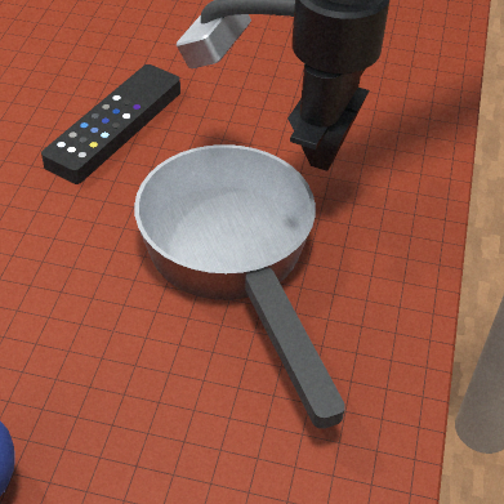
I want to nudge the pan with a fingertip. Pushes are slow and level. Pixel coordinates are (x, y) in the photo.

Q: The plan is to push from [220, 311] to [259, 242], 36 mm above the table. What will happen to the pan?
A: It slides, and turns counterclockwise by about 20° (seen from above).

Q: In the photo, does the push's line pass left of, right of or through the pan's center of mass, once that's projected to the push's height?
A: Right of it

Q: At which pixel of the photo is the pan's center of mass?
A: [229, 237]
